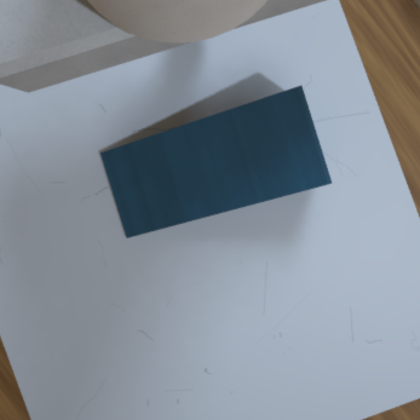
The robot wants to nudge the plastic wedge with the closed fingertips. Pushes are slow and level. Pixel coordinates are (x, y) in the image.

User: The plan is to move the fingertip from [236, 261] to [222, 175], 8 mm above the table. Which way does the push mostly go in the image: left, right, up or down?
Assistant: up

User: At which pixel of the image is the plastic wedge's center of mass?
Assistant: [236, 157]

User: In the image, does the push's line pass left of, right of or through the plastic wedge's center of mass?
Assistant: Left of it

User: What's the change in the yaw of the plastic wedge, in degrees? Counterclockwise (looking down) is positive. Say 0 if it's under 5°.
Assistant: -12
